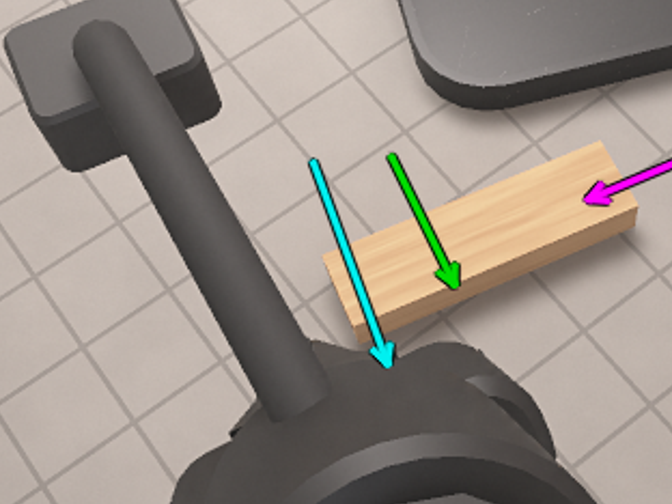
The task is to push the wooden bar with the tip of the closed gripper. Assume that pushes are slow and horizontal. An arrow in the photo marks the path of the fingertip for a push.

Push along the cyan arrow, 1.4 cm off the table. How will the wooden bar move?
It slides, and turns counterclockwise by about 40° (seen from above).
